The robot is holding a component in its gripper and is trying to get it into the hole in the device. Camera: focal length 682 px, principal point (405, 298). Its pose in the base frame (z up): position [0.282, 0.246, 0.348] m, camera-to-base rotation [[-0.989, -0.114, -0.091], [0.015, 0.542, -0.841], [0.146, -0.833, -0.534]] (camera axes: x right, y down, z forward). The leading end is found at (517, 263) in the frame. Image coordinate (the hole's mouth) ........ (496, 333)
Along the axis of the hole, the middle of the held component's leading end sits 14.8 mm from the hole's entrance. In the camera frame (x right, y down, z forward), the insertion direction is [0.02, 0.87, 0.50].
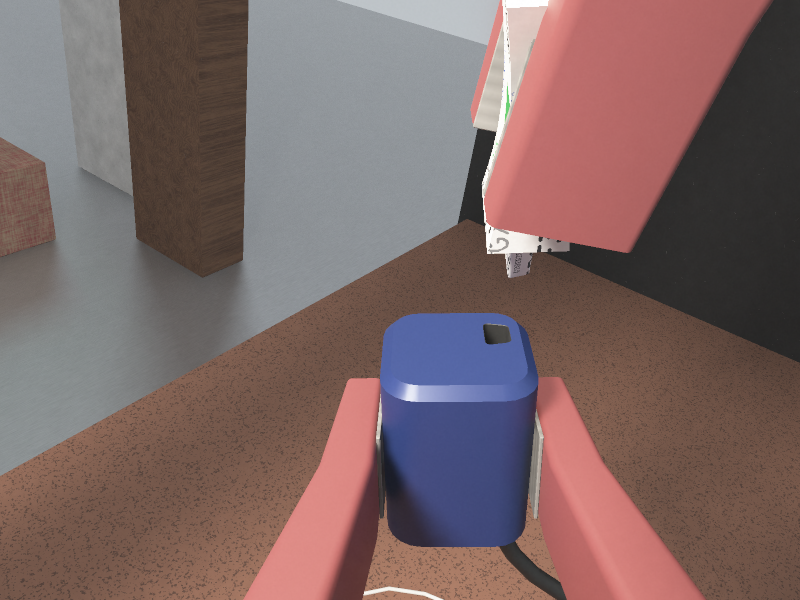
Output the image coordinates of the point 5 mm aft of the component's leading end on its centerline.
(519, 247)

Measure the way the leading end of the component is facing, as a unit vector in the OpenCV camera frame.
[0.06, 0.52, 0.85]

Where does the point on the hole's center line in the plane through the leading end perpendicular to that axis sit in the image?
(500, 263)

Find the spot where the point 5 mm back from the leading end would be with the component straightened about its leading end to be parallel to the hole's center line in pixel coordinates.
(518, 237)

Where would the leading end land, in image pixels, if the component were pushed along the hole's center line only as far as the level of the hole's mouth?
(512, 333)

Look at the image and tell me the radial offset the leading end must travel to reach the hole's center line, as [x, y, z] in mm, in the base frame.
[2.9, -0.1, -0.5]

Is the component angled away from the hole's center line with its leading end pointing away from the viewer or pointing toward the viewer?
away

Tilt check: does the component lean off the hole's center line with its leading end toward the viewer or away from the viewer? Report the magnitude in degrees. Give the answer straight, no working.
29° away

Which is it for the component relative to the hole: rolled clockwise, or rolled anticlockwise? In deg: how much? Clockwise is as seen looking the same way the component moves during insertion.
0°
